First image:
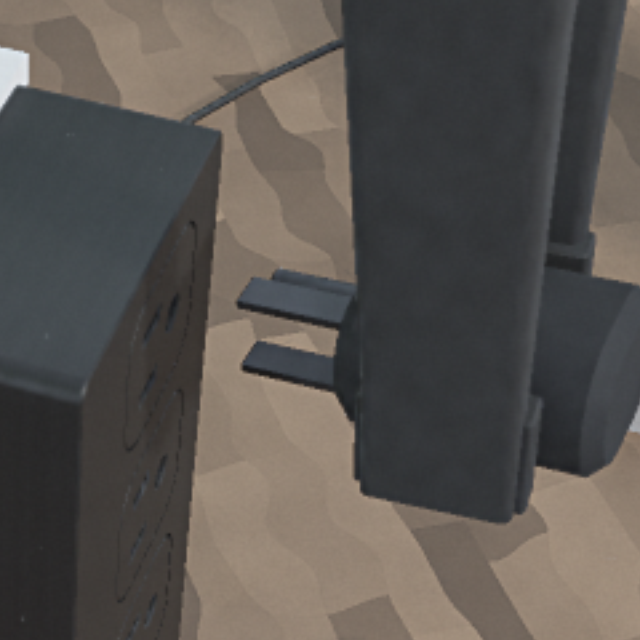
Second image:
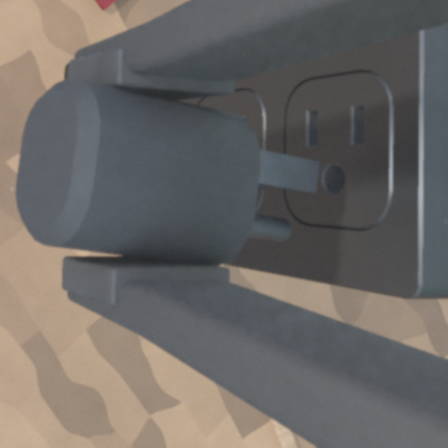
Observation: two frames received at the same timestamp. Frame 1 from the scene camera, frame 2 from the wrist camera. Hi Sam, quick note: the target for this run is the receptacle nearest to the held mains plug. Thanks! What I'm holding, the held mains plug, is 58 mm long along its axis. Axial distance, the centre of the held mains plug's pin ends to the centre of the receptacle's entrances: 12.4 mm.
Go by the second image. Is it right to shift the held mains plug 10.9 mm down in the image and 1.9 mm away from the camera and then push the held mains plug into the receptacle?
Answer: Not yet. That move goes the wrong way. Tilt the held mains plug's rear end 6 degrees down in the image and 8 degrees away from the camera, pivoting on its leading end. Shift the held mains plug 10.9 mm up in the image and 1.9 mm away from the camera. Then push it straight in.
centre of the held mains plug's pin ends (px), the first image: (259, 304)
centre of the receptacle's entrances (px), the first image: (160, 336)
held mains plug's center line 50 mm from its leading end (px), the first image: (578, 373)
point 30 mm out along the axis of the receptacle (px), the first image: (349, 385)
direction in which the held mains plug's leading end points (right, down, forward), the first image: [-0.85, -0.23, 0.47]
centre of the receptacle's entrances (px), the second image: (333, 150)
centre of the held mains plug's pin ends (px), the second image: (286, 201)
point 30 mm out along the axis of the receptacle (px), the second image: (206, 144)
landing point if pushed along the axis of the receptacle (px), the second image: (338, 203)
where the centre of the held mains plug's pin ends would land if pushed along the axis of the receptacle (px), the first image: (183, 285)
